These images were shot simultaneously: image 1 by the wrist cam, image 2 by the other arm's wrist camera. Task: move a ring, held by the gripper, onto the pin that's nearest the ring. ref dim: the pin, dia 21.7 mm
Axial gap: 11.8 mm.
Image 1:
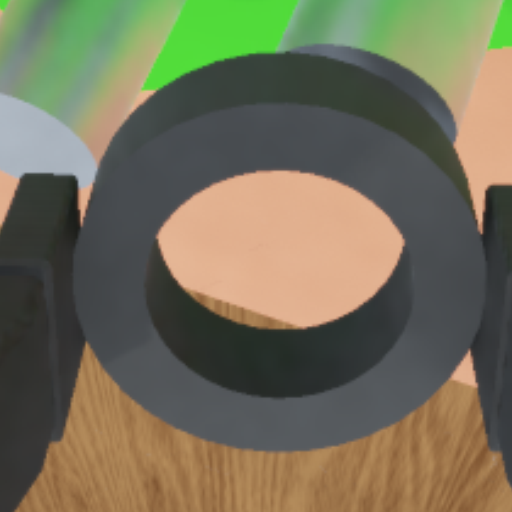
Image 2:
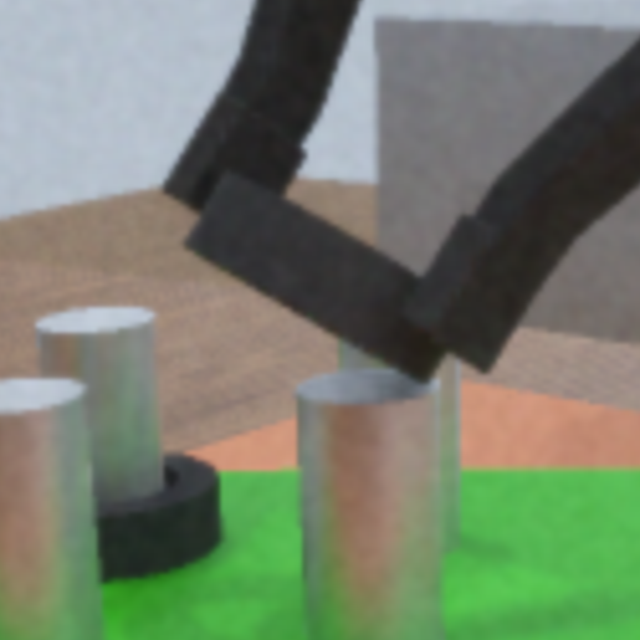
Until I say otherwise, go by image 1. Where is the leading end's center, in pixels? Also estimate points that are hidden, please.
x=281, y=226
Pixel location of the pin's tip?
x=359, y=110
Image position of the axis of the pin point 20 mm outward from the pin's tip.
x=298, y=266
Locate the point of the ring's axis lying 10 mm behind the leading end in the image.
x=279, y=276
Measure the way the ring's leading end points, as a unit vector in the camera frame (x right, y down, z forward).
[0.00, -0.44, 0.90]
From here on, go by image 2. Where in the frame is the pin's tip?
x=367, y=386
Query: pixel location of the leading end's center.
x=304, y=316
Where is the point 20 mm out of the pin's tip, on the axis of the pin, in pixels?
x=364, y=255
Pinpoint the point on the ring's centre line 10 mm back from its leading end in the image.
x=339, y=257
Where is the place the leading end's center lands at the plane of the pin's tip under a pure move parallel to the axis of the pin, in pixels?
x=307, y=394
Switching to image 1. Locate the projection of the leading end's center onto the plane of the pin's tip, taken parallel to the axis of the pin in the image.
x=316, y=140
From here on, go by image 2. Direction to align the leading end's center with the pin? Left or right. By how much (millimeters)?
9.0 mm right
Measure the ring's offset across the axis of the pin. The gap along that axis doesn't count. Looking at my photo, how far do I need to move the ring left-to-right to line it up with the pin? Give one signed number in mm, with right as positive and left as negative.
+9.0 mm
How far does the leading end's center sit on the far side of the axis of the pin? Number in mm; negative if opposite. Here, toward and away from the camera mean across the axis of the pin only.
-3.4
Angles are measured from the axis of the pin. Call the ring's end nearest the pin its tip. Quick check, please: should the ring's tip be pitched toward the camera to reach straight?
No
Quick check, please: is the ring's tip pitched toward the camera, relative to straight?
Yes
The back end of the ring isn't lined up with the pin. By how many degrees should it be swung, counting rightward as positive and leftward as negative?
-32°
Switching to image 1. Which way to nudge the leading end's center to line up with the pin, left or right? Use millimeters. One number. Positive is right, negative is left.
3.2
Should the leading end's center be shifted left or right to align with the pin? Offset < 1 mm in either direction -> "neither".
Right
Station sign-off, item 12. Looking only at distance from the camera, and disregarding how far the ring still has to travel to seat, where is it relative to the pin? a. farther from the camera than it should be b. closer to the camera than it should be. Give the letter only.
a
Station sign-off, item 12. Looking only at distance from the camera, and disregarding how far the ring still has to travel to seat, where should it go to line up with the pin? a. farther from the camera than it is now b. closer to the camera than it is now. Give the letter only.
b
